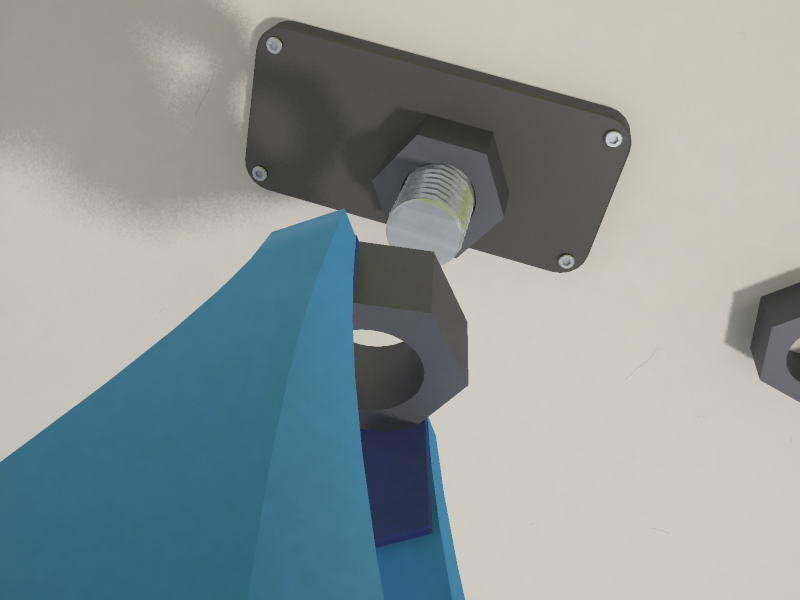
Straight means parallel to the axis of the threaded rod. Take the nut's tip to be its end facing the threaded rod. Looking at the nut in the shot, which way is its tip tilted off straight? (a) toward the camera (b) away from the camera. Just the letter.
a

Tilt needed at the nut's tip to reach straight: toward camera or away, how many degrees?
Away, 6°

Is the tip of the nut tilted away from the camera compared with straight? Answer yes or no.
no

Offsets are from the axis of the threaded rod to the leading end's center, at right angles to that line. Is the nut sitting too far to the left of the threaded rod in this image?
Yes

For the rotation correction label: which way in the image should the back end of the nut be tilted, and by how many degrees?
Left, 11°

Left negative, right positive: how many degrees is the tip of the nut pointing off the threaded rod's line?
-11°

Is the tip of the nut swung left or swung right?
It's swung left.

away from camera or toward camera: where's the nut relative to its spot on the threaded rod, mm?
toward camera, 5.1 mm

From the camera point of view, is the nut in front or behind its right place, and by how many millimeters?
In front, 5.1 mm
